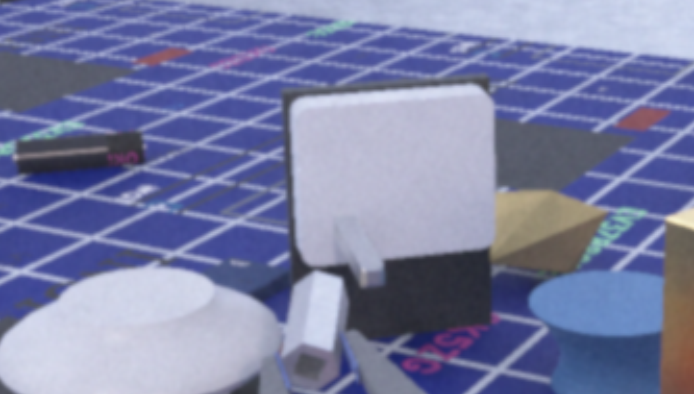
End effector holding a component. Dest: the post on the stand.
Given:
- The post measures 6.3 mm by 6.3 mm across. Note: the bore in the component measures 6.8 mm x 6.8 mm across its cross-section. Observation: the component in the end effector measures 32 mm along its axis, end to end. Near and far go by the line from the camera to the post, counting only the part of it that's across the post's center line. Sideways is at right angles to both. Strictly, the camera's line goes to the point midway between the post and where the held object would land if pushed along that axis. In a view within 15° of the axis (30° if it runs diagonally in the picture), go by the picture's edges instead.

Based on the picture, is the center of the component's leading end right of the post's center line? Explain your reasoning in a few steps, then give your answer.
Leading end at (321, 293), post at (373, 277)
Gap along the axis ≈ 13.5 mm
Pushed straight on, it lands at (312, 274)
Its miss has a component of 53.0 px left
Scale that way ≈ 3.8 px/mm
Offset = 53.0 / 3.8 = 13.9 mm
Answer: no
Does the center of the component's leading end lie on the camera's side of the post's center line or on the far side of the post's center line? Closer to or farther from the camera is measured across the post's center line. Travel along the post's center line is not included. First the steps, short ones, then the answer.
Leading end at (321, 293), post at (373, 277)
Gap along the axis ≈ 13.5 mm
Pushed straight on, it lands at (312, 274)
Its miss has a component of 29.9 px towards the camera
Scale that way ≈ 3.45 px/mm
Offset = 29.9 / 3.45 = 8.7 mm
Answer: camera's side
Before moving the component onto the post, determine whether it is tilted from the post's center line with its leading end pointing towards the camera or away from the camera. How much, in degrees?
towards, 5°
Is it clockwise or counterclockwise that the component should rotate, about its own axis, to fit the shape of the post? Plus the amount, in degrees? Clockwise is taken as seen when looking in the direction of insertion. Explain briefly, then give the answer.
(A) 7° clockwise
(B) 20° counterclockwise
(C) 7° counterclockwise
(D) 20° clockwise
Across its leading end, its midline runs from (296, 286) to (346, 301)
Matched to the post, that would run from (294, 293) to (347, 293)
So it's rolled about 20° clockwise
Answer: B
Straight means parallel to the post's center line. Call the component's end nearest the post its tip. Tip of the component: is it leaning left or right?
Right.
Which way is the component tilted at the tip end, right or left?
Right
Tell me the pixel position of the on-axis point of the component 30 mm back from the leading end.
(310, 362)
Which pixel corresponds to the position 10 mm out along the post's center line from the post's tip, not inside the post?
(381, 290)
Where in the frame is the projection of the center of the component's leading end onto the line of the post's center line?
(383, 295)
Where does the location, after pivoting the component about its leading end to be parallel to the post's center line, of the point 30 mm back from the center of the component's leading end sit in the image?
(342, 339)
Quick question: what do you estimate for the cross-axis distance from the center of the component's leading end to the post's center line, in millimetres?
16.4 mm
